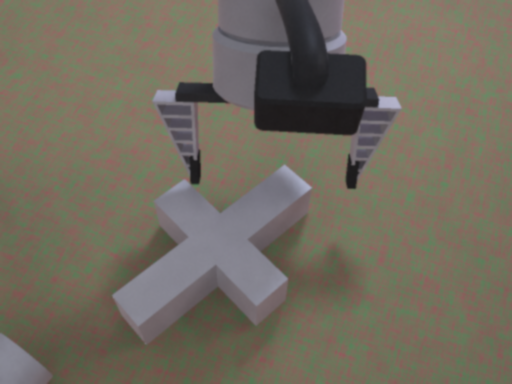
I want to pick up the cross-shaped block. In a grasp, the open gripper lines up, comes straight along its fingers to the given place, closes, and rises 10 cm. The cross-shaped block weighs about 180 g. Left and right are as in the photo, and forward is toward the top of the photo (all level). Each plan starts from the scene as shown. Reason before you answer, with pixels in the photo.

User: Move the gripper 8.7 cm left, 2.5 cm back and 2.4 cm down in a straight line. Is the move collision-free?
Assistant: Path of the gripper's tip: (273, 182) to (145, 231)
Height above the table: 4.1 cm to 1.7 cm
After 3.0 cm, a finger hits the cross-shaped block at (305, 192).
Answer: No

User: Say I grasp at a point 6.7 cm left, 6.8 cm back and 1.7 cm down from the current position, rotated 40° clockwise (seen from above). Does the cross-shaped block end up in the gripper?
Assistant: Open fingertips: (118, 239) and (225, 335)
Their height above the table: 2.4 cm
Way in: clear.
The fingers overlap it by 1.2 cm from their tips.
Width at the pads: 2.7 cm
Once gripped, the pads press on it about 5° from head-on.
Weight: about 180 g
Center of mass: (219, 250)
The pads can hold that.
Answer: Yes.

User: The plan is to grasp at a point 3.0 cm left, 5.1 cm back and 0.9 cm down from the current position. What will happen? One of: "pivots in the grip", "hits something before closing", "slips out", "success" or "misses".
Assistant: Open fingertips: (150, 253) and (304, 258)
Their height above the table: 3.2 cm
Way in: clear.
The fingers overlap it by 0.3 cm from their tips.
They meet a corner or a slope.
That's too steep for friction to hold.
Answer: slips out

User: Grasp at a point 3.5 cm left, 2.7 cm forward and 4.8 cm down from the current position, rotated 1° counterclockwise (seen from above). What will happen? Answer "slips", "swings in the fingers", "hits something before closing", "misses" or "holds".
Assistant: Open fingertips: (161, 188) and (289, 190)
Their height above the table: -0.7 cm
Way in: a finger hits the table at (160, 173).
Answer: hits something before closing

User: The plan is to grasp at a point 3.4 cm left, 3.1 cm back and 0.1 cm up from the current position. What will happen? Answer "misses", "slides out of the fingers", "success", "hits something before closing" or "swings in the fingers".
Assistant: Open fingertips: (145, 217) and (298, 222)
Their height above the table: 4.2 cm
Way in: clear.
Between the pads: nothing. They close 0.8 cm short of it.
Answer: misses
